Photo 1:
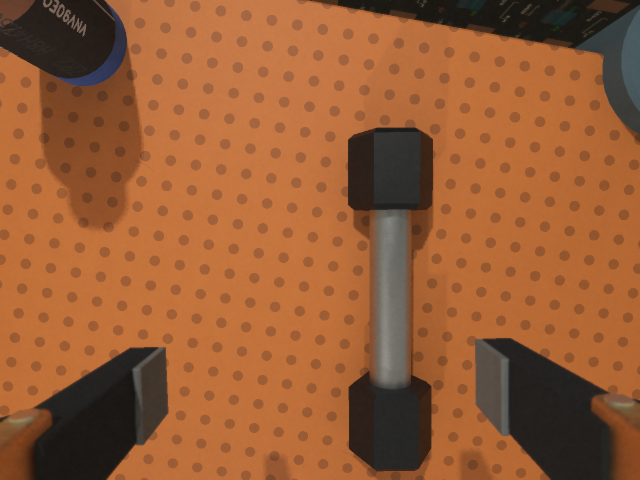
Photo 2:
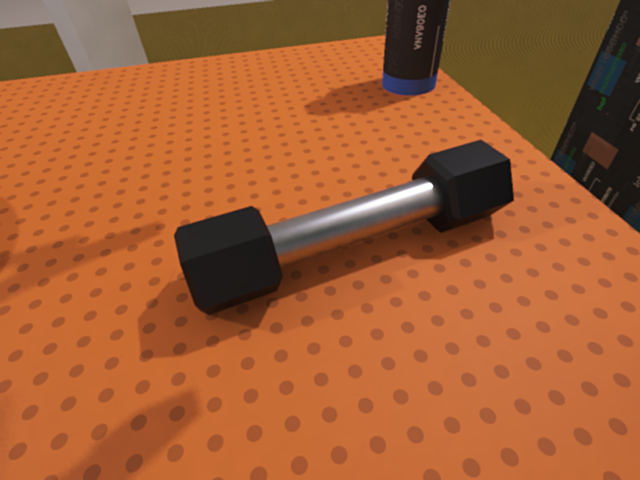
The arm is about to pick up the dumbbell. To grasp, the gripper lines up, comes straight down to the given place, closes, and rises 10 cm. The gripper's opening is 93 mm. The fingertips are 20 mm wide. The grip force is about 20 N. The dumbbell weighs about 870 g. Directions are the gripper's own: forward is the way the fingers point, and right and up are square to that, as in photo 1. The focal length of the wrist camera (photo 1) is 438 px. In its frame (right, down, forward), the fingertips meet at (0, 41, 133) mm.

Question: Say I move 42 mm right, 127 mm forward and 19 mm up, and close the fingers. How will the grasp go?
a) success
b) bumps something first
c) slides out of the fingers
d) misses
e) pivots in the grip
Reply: a

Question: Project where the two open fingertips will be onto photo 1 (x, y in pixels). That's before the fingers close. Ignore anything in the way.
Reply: (310, 268) and (468, 264)

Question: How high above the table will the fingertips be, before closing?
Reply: 16 mm

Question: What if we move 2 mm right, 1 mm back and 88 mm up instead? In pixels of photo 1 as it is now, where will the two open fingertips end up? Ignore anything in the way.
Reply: (162, 83) and (481, 75)

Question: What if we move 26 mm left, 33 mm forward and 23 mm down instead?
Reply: (130, 409) and (375, 402)

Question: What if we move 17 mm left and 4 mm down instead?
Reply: (112, 395) and (419, 387)

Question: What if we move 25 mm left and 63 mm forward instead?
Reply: (161, 329) and (369, 324)
